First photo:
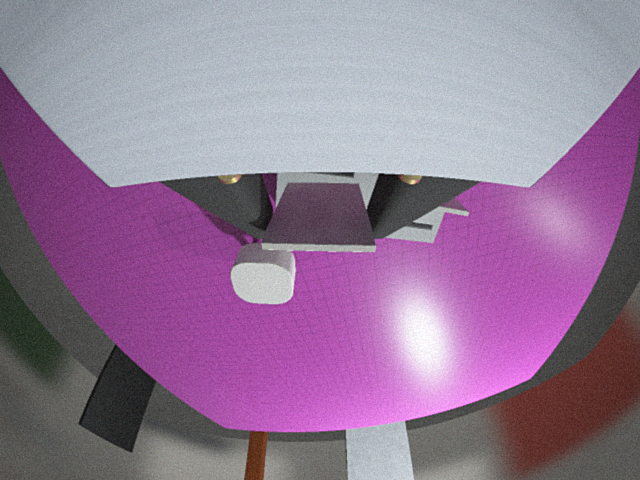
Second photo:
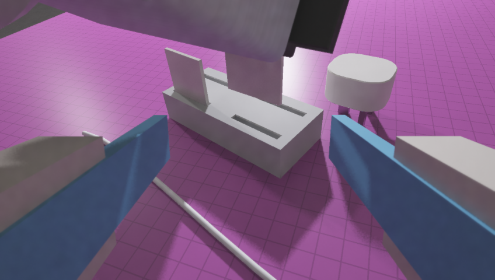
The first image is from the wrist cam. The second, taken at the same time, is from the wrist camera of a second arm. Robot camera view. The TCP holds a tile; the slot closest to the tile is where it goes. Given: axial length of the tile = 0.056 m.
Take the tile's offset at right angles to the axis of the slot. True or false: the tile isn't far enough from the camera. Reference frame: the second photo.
False
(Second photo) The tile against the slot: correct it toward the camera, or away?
toward the camera
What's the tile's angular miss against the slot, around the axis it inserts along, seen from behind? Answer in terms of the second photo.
7 degrees counterclockwise
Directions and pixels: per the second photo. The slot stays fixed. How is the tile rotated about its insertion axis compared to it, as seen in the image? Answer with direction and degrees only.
counterclockwise 7 degrees
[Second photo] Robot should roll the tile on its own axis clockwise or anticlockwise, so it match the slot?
clockwise
